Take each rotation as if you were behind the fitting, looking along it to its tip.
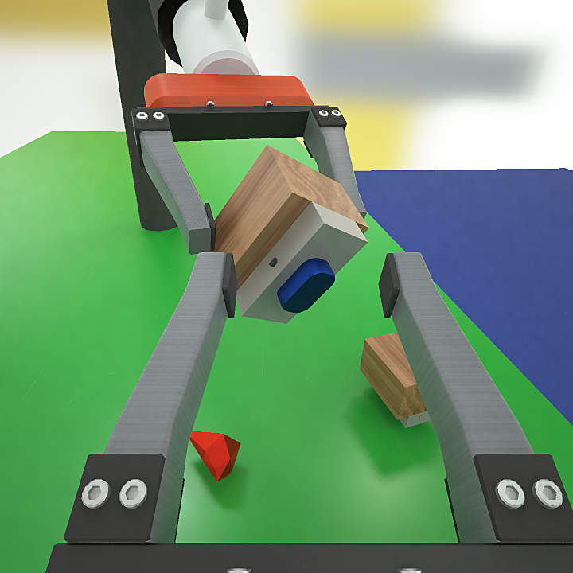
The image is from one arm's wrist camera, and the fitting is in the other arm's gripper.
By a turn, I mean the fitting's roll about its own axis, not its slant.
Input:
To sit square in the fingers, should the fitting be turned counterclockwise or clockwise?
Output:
clockwise
